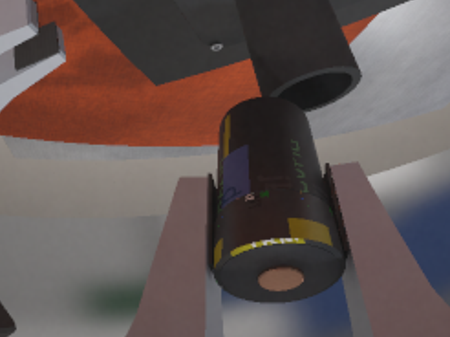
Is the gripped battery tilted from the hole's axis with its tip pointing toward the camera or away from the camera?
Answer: Away
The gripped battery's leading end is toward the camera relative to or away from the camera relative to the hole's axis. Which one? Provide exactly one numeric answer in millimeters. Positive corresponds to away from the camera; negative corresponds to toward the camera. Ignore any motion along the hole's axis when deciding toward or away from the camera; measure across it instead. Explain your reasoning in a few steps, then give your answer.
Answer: Tip at (264, 131), hole at (313, 92)
Gap along the axis ≈ 11.8 mm
Pushed straight in, it lands at (254, 96)
Its miss has a component of 13.8 px toward the camera
Scale that way ≈ 1.2 px/mm
Offset = 13.8 / 1.2 = 11.5 mm
Answer: -11.5
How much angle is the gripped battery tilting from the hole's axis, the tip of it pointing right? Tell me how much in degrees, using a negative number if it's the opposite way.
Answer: 4
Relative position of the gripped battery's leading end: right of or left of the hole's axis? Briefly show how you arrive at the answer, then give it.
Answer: Tip at (264, 131), hole at (313, 92)
Gap along the axis ≈ 11.8 mm
Pushed straight in, it lands at (254, 96)
Its miss has a component of 57.6 px left
Scale that way ≈ 3.22 px/mm
Offset = 57.6 / 3.22 = 17.9 mm
Answer: Left
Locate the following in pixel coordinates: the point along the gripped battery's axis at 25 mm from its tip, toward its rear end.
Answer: (271, 192)
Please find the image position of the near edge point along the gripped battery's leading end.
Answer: (253, 96)
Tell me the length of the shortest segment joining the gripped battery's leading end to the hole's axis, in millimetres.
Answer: 21.3
